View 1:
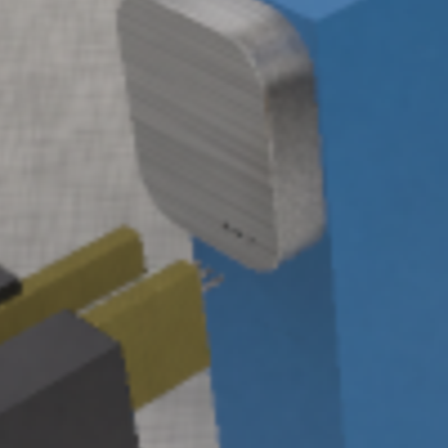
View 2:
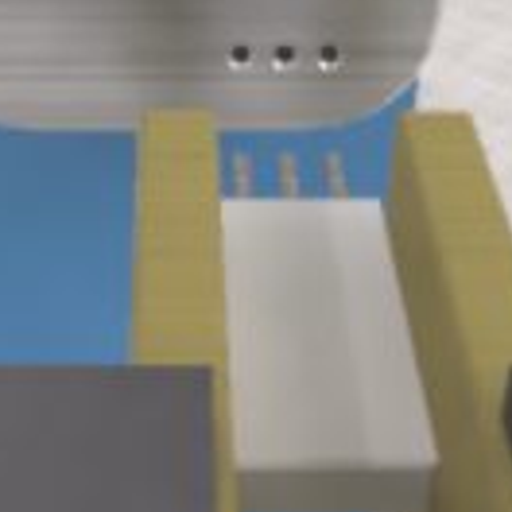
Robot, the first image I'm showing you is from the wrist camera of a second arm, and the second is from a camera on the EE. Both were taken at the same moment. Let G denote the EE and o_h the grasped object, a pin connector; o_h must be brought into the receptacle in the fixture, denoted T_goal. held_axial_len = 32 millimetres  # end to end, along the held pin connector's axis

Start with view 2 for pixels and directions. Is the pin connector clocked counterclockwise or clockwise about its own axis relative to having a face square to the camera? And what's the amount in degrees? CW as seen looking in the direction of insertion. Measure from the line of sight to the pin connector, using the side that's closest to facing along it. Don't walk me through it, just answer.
Clockwise, 8°
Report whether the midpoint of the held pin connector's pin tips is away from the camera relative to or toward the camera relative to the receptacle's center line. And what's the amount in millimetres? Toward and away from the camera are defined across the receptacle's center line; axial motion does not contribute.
Away, 5 mm
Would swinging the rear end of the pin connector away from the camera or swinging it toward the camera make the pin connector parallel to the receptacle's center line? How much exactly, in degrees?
0°
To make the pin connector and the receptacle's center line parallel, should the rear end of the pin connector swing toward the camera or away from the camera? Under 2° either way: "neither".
neither
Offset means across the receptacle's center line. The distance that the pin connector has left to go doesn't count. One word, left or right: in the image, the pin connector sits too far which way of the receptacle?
left
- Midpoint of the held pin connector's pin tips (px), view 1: [210, 270]
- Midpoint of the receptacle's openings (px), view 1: [238, 234]
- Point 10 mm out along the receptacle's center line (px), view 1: [199, 256]
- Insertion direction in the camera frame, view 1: [0.68, -0.52, 0.52]
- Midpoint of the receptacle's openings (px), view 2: [285, 56]
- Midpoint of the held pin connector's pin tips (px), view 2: [286, 160]
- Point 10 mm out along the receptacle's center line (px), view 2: [295, 125]
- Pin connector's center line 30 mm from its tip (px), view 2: [325, 463]
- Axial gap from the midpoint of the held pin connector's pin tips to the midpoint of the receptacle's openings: 8 mm
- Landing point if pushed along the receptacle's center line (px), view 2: [279, 107]
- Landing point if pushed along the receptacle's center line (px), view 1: [239, 253]
